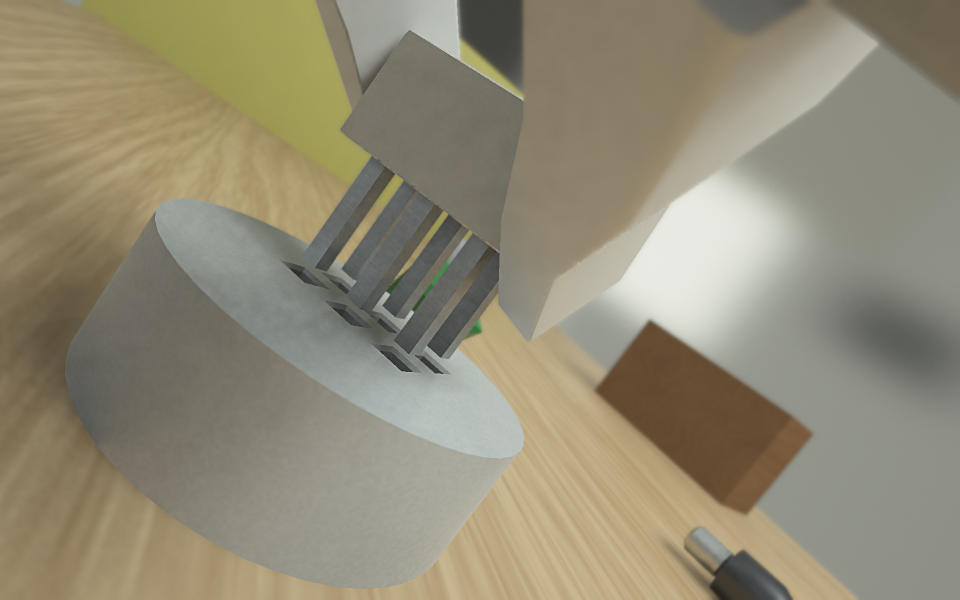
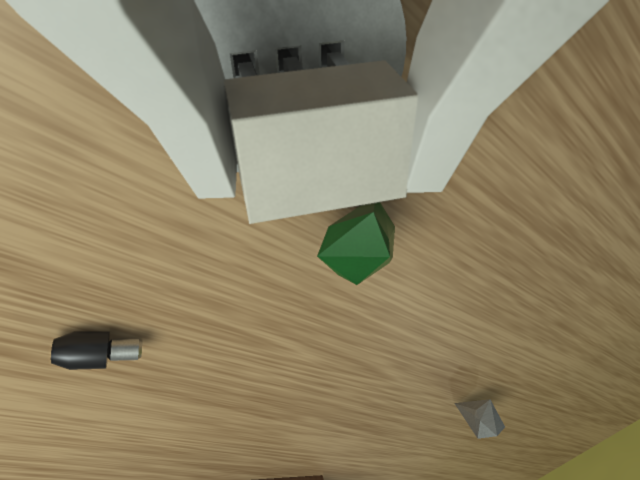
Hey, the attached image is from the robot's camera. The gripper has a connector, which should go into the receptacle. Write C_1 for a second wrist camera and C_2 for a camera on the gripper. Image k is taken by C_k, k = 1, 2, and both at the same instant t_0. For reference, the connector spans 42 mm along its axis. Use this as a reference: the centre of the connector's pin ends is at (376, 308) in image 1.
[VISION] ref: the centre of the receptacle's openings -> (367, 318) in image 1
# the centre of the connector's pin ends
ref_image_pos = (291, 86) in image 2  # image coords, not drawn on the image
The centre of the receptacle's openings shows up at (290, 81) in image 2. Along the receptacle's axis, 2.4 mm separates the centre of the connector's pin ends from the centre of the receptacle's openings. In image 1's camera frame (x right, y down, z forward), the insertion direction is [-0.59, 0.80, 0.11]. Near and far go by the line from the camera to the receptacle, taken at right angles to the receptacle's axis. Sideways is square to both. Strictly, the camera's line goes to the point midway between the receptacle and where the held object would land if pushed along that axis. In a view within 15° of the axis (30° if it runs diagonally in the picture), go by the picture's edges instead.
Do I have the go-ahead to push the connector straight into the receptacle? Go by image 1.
Yes. It's lined up and straight, so guide it straight in.
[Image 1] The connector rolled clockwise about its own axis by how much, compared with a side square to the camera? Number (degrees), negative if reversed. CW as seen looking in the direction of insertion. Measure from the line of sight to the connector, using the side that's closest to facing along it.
29.1
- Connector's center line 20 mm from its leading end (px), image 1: (442, 217)
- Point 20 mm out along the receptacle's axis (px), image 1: (432, 226)
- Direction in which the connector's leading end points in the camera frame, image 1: [-0.59, 0.80, 0.11]
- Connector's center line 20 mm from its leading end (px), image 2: (307, 118)
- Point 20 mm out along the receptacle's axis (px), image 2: (306, 112)
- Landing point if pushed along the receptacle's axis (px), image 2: (289, 82)
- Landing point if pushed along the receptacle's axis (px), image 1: (369, 319)
